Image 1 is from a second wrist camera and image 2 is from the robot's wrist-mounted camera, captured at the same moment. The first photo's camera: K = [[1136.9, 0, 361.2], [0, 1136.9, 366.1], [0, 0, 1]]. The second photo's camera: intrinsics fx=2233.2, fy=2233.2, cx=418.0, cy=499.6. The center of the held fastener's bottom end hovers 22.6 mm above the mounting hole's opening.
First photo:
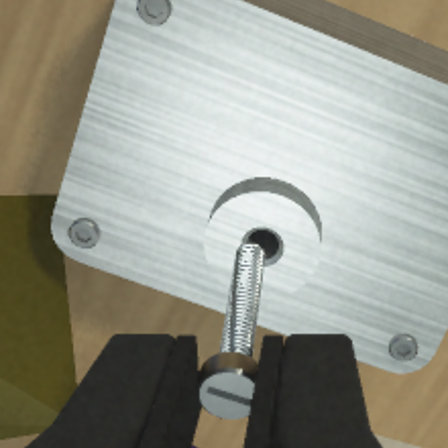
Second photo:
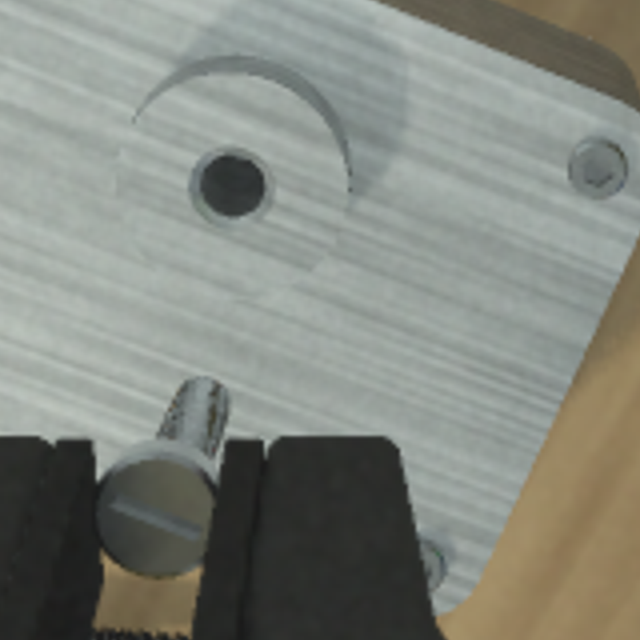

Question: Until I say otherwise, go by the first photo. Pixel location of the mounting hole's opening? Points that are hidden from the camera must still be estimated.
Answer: x=262, y=247
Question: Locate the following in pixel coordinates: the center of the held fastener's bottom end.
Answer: x=250, y=254
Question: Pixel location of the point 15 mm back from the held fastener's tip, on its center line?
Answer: x=240, y=321
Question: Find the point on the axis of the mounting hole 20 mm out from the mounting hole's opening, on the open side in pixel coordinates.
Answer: x=251, y=306
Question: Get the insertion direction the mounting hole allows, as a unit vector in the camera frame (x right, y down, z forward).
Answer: [0.00, -0.50, 0.87]
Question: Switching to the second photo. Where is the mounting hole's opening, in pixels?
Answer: x=231, y=188
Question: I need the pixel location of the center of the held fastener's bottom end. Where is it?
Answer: x=203, y=403
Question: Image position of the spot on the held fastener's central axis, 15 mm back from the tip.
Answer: x=181, y=455
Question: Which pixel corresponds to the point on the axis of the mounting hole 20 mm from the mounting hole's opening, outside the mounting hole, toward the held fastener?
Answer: x=209, y=267
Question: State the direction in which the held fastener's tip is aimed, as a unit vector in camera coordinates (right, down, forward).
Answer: [0.00, -0.26, 0.97]
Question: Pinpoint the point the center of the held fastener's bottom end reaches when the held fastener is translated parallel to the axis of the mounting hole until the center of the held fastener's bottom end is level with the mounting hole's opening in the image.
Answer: x=228, y=300
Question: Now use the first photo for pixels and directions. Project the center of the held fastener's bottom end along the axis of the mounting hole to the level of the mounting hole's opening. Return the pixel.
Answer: x=263, y=191
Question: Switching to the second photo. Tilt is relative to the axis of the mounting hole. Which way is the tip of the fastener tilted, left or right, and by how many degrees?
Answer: Right, 2 degrees
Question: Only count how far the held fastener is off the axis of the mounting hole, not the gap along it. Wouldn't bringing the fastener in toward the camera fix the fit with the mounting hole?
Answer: Yes
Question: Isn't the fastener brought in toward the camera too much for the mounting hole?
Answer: No
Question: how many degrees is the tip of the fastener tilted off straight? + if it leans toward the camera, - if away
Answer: -8°
